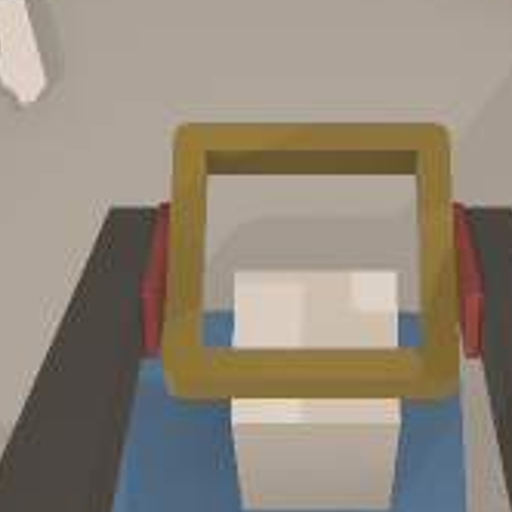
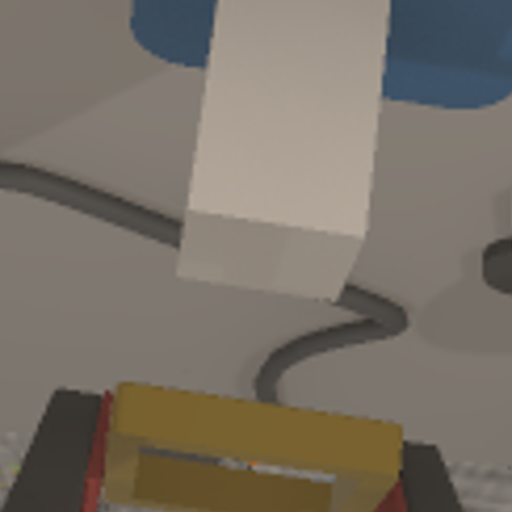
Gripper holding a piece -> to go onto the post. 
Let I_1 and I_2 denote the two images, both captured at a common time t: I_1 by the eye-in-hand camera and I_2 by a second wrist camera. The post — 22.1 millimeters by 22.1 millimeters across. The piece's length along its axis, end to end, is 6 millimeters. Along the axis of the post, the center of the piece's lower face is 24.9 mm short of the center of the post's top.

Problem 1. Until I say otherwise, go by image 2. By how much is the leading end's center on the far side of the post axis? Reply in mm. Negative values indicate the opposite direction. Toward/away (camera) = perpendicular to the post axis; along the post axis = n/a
0

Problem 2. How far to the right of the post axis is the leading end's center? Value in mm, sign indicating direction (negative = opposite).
1

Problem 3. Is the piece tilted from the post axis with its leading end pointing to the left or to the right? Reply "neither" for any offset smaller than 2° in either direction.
neither
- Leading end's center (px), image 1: [311, 268]
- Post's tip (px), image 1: [315, 345]
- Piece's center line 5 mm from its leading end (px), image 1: [311, 250]
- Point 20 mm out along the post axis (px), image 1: [315, 282]
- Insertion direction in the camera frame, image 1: [0.00, 0.48, 0.88]
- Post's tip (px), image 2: [266, 258]
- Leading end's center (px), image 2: [246, 441]
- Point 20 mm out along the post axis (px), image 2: [247, 404]
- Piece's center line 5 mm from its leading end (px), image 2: [241, 480]
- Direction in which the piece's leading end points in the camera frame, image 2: [0.13, -0.94, 0.32]
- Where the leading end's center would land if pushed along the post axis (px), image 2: [270, 257]
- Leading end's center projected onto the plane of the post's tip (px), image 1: [312, 348]
